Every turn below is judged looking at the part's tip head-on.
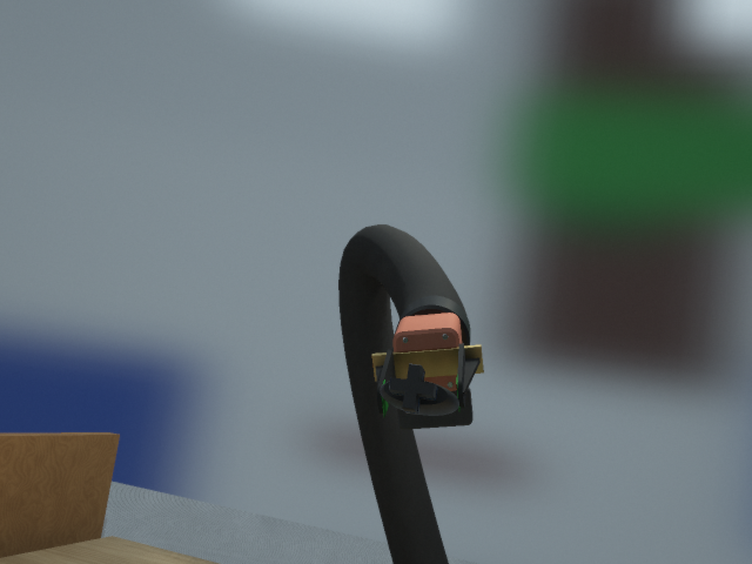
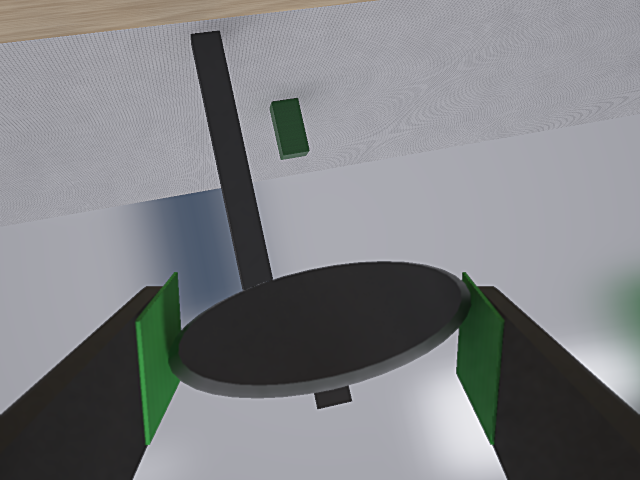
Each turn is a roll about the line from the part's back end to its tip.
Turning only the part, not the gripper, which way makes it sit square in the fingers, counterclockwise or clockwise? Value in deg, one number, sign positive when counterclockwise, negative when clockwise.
13
